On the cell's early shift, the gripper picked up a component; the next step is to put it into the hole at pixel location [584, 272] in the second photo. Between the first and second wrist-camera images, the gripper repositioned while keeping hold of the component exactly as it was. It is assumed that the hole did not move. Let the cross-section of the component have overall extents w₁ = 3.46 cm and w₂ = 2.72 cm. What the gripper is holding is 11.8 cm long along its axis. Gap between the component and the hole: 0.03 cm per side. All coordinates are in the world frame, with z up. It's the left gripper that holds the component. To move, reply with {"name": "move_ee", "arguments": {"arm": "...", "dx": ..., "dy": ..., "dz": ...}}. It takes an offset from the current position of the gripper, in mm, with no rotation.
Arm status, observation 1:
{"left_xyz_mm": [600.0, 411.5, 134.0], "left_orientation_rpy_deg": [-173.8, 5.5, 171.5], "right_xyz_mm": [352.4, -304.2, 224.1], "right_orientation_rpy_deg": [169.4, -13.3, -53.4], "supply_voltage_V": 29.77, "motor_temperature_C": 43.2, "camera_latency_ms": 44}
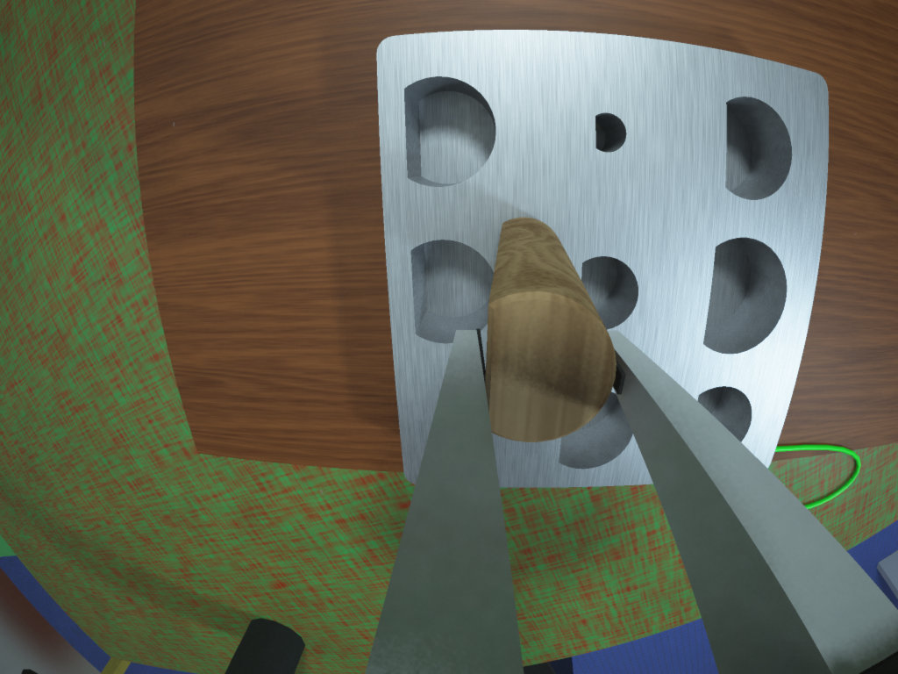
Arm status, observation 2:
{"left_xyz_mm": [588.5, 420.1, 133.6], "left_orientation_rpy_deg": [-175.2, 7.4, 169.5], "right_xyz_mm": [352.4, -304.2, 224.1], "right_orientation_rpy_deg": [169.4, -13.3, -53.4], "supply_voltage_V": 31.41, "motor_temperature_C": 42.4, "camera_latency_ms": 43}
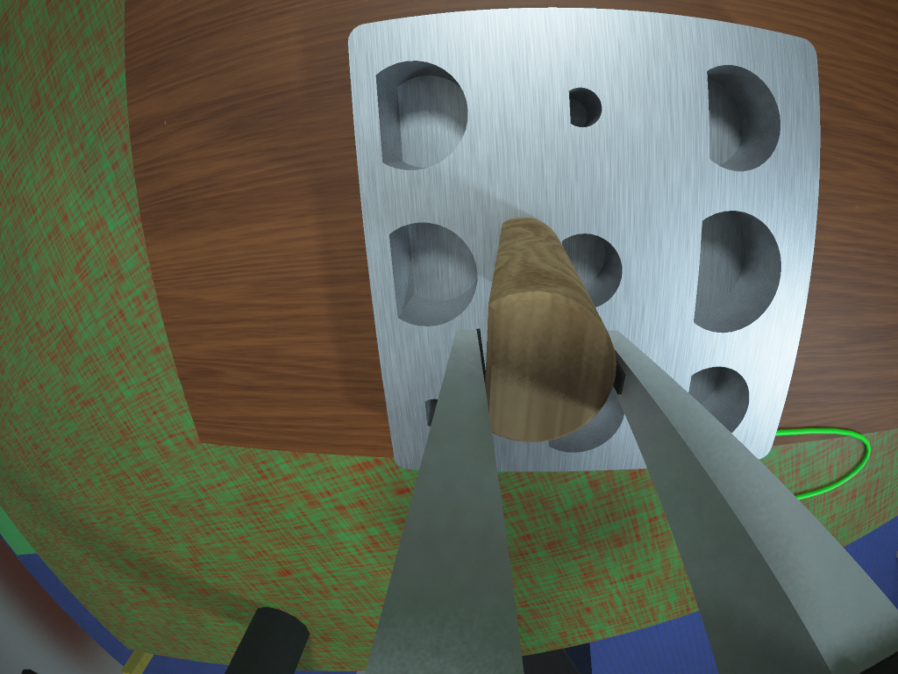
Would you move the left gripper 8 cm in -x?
{"name": "move_ee", "arguments": {"arm": "left", "dx": -80.0, "dy": 0.0, "dz": 0.0}}
